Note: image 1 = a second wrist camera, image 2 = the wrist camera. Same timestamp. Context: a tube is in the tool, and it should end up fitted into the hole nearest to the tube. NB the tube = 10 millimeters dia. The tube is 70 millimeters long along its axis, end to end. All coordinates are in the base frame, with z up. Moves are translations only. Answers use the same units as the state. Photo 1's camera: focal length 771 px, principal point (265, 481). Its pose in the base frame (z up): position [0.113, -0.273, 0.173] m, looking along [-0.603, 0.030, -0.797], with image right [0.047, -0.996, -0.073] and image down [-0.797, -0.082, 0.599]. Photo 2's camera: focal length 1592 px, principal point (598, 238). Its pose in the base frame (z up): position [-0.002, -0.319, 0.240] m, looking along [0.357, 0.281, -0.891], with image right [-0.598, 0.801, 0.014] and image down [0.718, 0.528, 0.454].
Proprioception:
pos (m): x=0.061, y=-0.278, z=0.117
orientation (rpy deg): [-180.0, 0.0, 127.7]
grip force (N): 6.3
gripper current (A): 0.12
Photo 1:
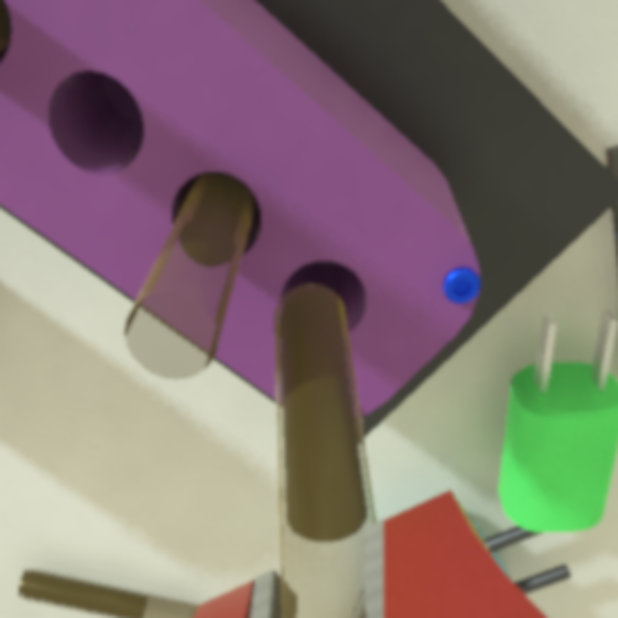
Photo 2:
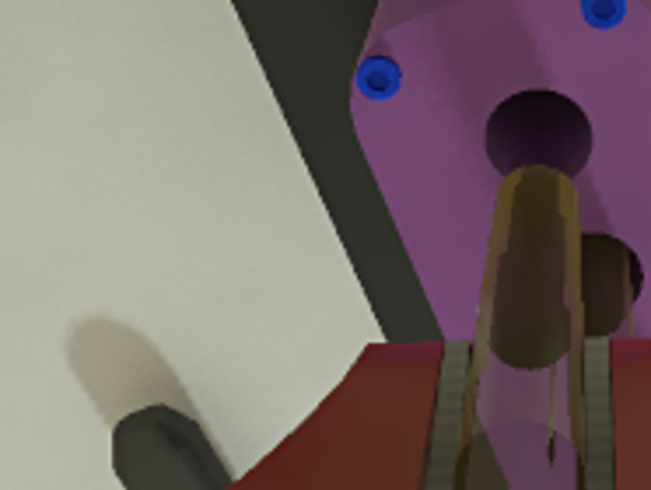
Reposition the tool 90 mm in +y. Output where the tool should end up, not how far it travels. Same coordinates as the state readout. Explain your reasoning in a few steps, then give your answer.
Now at x=0.061, y=-0.278, z=0.117
Move by x=0.000, y=0.090, z=0.000
x: 0.061 + 0.000 = 0.061
y: -0.278 + 0.090 = -0.188
z: 0.117 + 0.000 = 0.117
Answer: x=0.061, y=-0.188, z=0.117
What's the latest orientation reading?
[-180.0, 0.0, 127.7]
